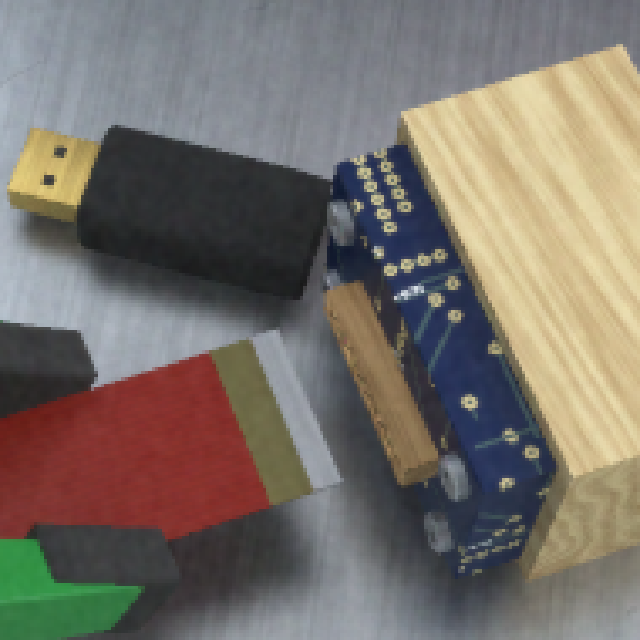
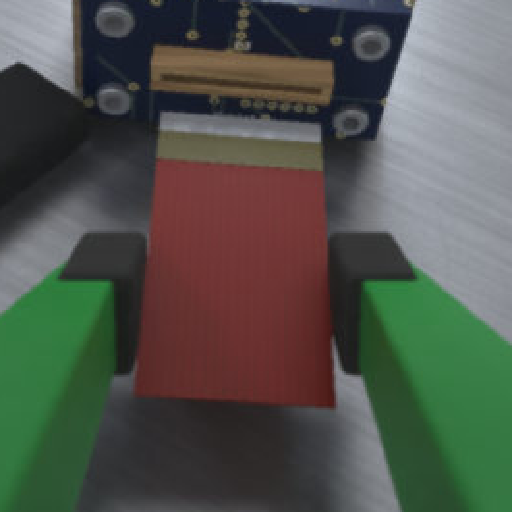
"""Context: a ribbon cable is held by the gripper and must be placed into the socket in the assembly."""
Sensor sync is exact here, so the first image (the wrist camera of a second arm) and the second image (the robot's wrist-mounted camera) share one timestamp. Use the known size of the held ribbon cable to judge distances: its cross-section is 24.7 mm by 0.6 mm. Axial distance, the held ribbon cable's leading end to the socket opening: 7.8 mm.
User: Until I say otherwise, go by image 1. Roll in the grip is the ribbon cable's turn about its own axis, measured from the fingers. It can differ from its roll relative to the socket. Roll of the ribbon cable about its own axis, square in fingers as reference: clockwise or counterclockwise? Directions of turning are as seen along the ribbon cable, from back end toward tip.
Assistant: clockwise
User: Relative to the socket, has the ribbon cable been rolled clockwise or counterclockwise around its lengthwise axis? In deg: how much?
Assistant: 0 degrees
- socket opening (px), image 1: (363, 387)
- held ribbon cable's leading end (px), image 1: (309, 405)
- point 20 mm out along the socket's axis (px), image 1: (224, 432)
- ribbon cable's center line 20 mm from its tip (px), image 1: (169, 450)
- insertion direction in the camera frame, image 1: [0.94, -0.32, 0.09]
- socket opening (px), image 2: (241, 85)
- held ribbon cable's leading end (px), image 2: (241, 119)
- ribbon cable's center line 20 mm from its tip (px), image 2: (239, 217)
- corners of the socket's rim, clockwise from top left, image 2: (161, 74), (321, 89), (320, 96), (161, 82)
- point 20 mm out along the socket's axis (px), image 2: (239, 176)
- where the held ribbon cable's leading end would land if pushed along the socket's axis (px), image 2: (241, 85)
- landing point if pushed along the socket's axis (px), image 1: (363, 387)
